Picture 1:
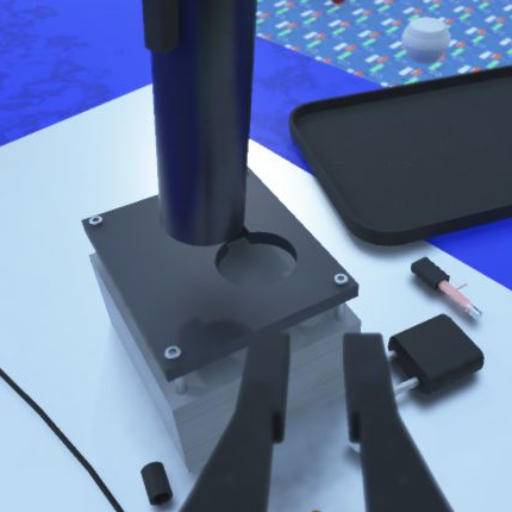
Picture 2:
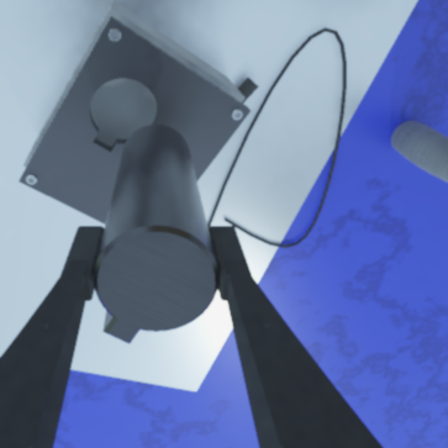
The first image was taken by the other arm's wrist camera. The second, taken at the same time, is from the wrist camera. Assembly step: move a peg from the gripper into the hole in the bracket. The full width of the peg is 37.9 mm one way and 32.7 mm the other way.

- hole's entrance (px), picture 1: [256, 258]
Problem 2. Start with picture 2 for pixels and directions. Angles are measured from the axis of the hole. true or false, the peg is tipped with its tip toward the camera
false
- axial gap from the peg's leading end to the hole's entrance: 27.3 mm
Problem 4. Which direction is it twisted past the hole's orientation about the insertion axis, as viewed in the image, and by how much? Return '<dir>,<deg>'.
counterclockwise,2.0
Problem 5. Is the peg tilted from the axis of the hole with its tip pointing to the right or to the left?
right
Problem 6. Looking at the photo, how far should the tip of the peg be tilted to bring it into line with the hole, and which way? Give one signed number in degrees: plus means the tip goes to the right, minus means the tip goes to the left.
-3.2°
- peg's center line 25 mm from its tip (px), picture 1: [202, 167]
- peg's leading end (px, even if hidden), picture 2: [156, 157]
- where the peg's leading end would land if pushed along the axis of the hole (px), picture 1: [210, 270]
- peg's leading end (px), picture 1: [202, 220]
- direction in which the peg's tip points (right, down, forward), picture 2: [0.00, -0.38, 0.93]
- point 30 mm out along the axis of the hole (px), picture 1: [251, 203]
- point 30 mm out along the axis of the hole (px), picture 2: [123, 133]
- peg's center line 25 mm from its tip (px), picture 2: [156, 175]
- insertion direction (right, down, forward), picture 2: [-0.06, -0.47, 0.88]
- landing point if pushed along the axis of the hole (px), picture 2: [153, 136]
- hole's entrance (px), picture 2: [123, 112]
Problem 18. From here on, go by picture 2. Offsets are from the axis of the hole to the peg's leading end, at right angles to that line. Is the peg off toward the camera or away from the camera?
away from the camera
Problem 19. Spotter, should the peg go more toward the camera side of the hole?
Yes
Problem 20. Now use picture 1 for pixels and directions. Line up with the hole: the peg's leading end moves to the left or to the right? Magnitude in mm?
right, 19.9 mm
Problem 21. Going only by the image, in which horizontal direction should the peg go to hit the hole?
Rightward
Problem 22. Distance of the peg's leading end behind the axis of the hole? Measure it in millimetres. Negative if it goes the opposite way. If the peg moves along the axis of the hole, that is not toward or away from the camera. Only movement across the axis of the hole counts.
-4.6
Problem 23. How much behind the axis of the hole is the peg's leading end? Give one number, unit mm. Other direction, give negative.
-4.6
